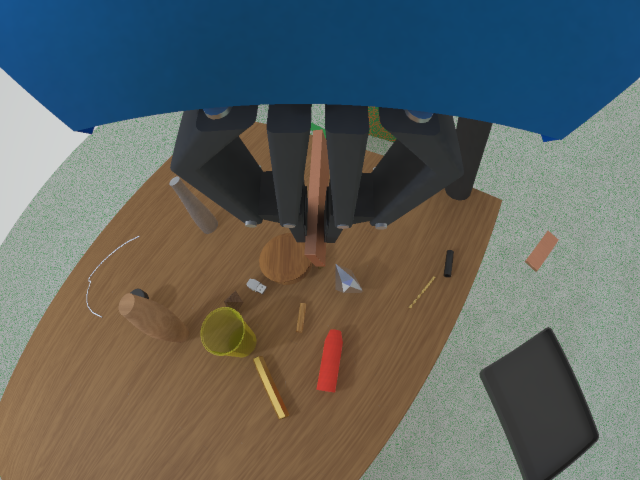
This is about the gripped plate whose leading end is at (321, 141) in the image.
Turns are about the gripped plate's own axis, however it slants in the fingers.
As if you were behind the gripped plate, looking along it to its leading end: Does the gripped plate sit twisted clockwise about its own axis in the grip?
No
